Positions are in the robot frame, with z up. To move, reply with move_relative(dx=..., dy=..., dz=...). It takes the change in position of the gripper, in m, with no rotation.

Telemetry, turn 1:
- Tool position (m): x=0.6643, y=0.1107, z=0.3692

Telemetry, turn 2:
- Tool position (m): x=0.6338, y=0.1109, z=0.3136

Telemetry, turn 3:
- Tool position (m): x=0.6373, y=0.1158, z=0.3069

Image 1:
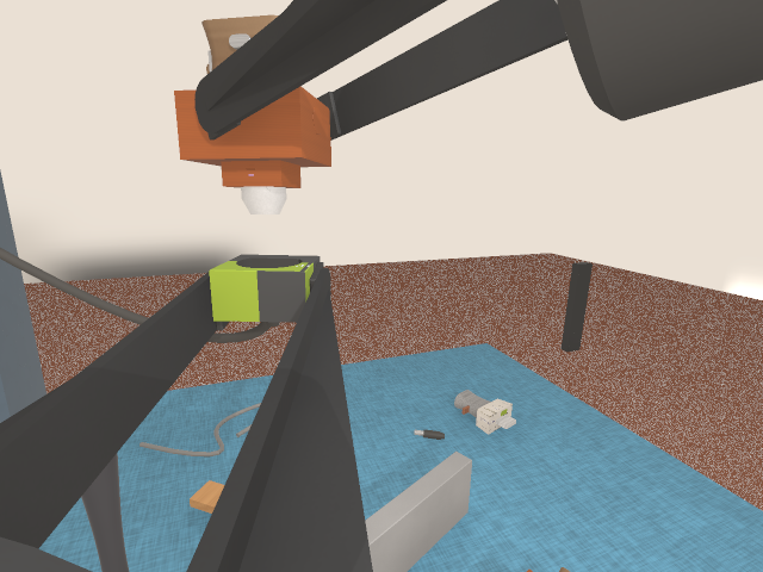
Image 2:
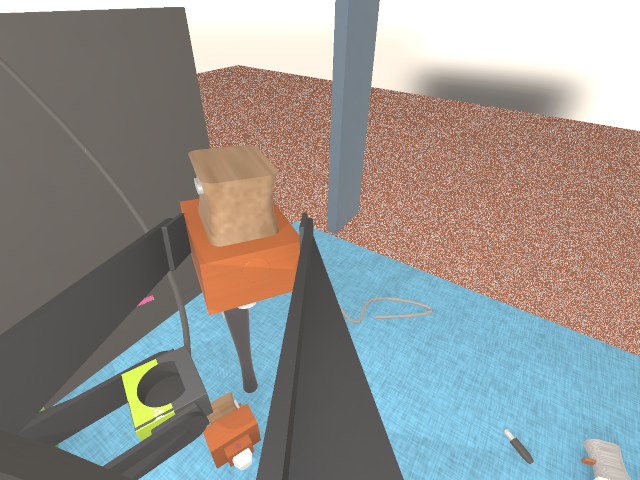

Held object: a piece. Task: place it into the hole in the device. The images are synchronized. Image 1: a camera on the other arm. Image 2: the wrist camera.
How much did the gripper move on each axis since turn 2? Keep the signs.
x=0.0035, y=0.0049, z=-0.0067
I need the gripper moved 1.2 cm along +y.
move_relative(dx=0.0000, dy=0.0120, dz=0.0000)
